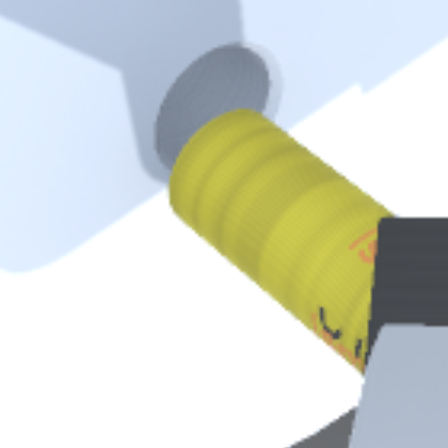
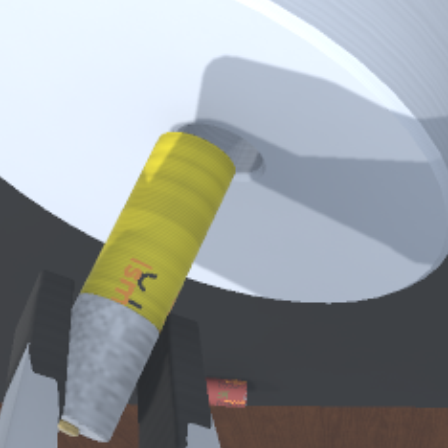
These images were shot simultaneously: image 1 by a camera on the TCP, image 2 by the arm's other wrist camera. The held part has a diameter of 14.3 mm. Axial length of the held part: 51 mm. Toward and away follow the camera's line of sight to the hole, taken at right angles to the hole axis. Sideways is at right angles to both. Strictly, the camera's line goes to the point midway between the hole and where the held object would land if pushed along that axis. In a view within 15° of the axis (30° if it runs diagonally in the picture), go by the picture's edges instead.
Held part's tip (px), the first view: (220, 166)
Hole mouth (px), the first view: (220, 111)
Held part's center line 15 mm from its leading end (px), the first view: (311, 238)
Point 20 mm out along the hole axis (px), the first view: (336, 208)
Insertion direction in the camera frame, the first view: [-0.66, -0.53, 0.54]
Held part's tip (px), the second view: (197, 155)
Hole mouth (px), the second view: (219, 153)
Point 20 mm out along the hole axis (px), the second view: (174, 250)
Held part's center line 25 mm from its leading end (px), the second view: (134, 282)
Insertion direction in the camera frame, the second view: [0.43, -0.85, 0.31]
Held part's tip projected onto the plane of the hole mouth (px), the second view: (205, 137)
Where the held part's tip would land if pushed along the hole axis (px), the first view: (200, 148)
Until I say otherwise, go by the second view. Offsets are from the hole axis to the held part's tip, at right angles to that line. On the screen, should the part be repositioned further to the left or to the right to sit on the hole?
It should be repositioned further to the right.
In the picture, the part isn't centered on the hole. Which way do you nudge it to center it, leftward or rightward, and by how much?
Rightward, 3.4 mm
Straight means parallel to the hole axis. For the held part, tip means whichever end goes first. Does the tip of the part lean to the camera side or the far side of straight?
It leans to the camera side, by 2°.
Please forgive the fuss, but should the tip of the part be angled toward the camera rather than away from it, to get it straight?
No
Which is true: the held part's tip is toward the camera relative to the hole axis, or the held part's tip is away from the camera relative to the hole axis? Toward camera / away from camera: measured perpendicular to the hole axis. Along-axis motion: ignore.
Toward
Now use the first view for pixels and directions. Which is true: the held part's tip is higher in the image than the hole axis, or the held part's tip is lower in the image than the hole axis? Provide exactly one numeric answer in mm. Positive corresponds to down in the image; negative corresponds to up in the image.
+4.5
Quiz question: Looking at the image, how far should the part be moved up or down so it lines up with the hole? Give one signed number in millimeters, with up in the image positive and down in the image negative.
+4.5 mm
